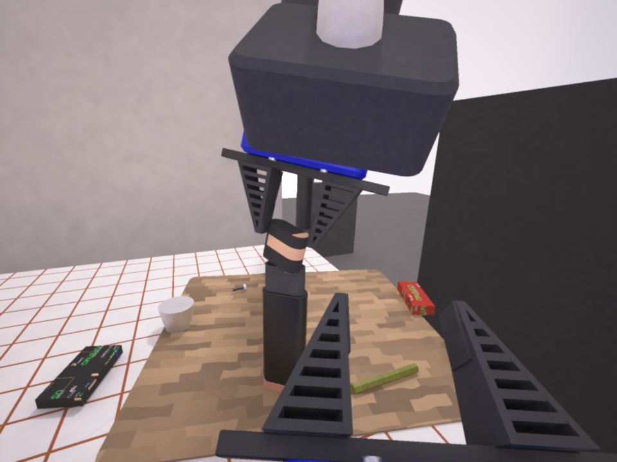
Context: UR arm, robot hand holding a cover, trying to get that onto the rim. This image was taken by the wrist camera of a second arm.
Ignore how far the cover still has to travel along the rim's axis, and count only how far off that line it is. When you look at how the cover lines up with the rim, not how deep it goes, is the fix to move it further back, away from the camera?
Yes

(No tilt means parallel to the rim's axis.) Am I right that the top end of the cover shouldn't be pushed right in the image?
Yes

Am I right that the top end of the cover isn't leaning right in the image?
No

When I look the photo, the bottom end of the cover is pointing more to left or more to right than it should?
left

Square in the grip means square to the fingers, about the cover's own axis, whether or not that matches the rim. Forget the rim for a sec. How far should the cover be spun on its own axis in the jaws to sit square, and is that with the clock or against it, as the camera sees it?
27.9 degrees against the clock

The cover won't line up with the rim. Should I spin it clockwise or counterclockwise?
Spin it 28.1° counterclockwise.

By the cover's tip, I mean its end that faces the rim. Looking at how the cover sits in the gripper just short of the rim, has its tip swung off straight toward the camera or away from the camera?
Its tip has swung 4.0° away from the camera.

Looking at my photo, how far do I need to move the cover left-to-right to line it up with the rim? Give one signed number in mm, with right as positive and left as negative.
+2.8 mm

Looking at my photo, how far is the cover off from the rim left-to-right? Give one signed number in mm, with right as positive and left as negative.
-2.8 mm
